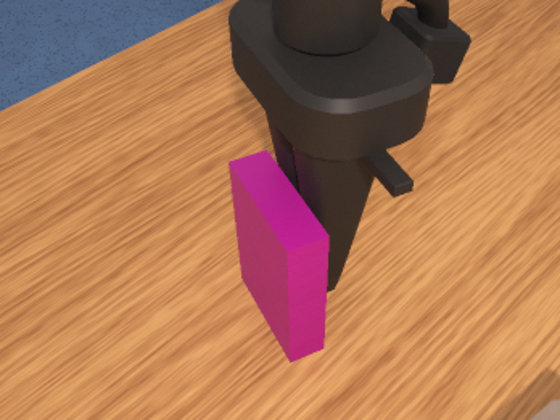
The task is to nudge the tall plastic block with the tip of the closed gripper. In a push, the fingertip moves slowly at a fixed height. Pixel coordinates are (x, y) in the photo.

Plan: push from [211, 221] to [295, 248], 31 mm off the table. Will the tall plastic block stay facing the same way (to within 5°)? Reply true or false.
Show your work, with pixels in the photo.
In the photo, it goes mostly right.
The center of mass is at [279, 260]. Projected to the push's height, it's at [279, 277].
The push's line passes above the center of mass.
Pushing right, above the center of mass, turns it clockwise.
Answer: false
